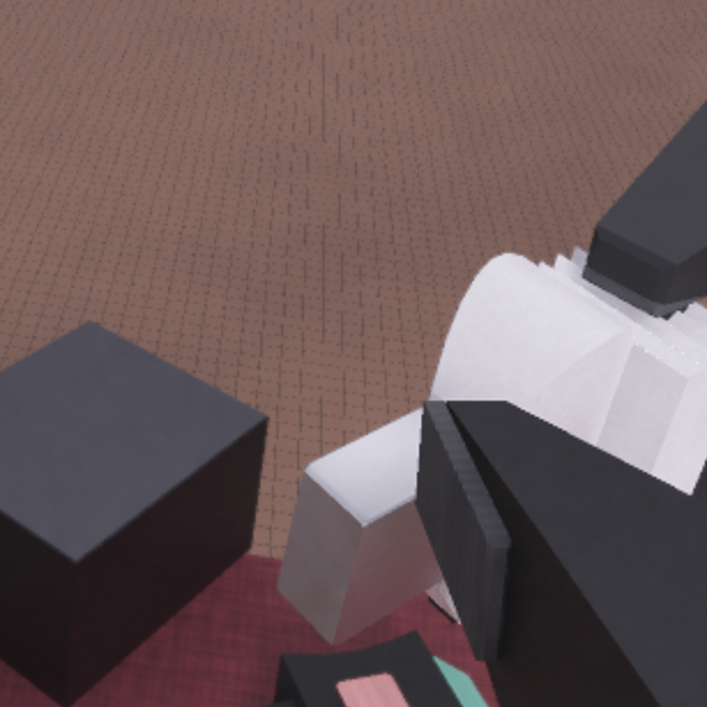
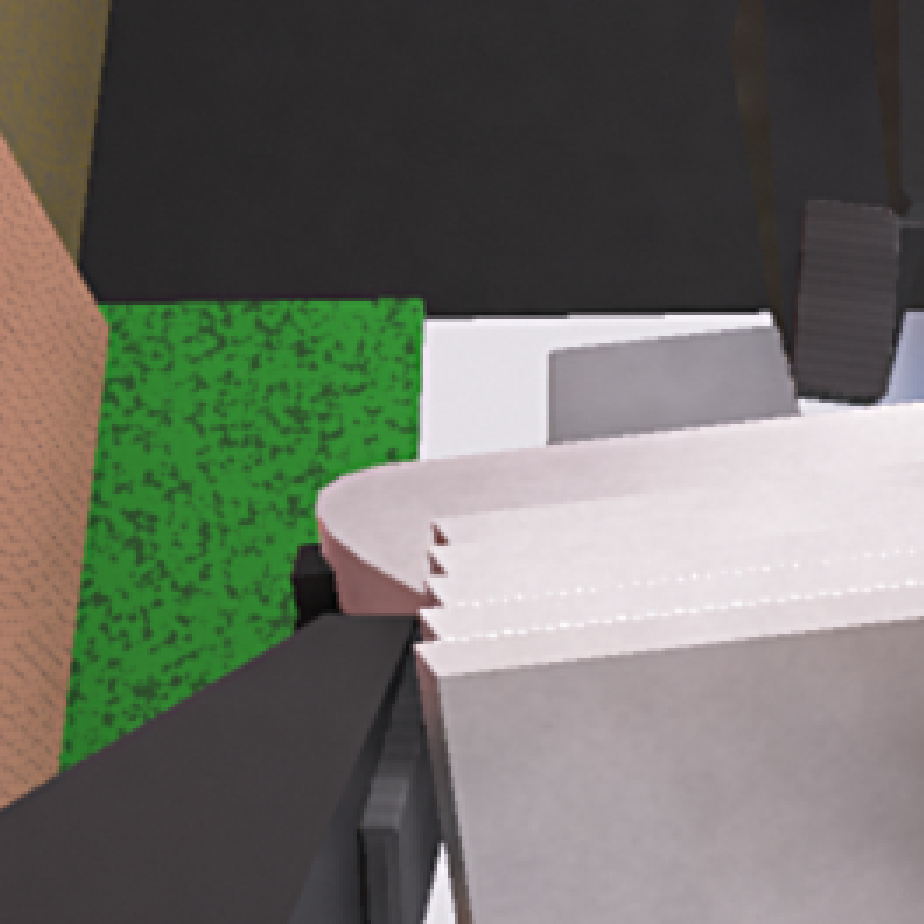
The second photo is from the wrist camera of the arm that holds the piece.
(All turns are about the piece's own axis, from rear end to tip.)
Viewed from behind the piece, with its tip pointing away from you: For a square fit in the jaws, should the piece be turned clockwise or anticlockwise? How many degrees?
5° clockwise
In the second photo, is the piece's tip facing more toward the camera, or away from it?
Away
